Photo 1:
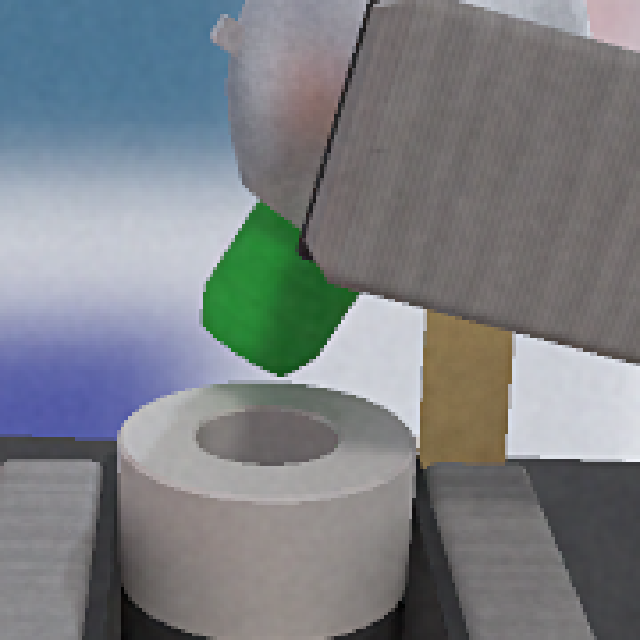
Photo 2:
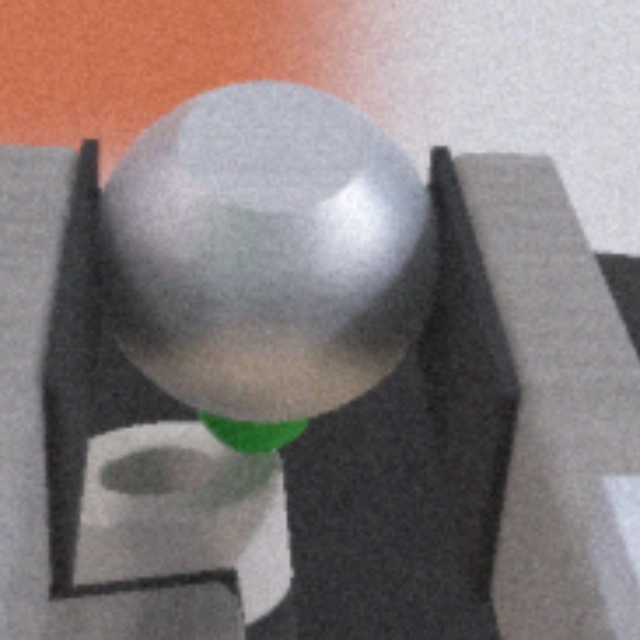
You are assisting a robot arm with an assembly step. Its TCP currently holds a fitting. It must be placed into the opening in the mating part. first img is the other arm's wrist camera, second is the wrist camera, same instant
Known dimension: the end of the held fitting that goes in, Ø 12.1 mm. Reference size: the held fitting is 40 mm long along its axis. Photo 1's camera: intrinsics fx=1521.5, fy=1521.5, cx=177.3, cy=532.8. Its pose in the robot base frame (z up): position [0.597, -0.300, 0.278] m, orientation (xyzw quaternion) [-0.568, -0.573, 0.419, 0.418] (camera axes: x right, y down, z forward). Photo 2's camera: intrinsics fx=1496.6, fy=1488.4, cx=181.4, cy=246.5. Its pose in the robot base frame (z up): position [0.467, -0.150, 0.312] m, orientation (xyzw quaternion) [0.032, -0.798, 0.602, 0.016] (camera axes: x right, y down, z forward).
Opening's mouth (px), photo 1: [266, 434]
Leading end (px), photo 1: [243, 348]
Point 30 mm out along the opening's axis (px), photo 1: [277, 73]
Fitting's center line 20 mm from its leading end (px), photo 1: [368, 156]
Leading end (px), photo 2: [253, 418]
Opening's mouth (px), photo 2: [158, 468]
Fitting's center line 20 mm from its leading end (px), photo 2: [261, 294]
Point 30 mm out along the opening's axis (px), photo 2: [126, 191]
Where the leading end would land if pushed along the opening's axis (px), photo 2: [256, 453]
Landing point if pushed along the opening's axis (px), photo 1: [242, 389]

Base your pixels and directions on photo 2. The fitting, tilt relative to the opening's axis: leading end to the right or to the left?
Left

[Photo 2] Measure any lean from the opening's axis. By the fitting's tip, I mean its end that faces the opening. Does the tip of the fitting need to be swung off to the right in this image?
Yes.

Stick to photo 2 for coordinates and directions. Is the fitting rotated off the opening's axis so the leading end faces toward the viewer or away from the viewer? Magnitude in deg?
Away, 32 degrees

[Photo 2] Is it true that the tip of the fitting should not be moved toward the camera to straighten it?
No

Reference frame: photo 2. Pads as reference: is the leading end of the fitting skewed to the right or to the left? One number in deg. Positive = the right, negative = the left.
0

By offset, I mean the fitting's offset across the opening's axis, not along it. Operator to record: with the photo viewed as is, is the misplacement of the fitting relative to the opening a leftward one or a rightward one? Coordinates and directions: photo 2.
Rightward

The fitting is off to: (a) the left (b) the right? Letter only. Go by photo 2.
b

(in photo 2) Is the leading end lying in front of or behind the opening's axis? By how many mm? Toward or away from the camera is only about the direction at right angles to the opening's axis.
Behind, 1.2 mm

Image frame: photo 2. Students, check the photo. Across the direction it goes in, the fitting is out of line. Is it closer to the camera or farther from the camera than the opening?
Farther
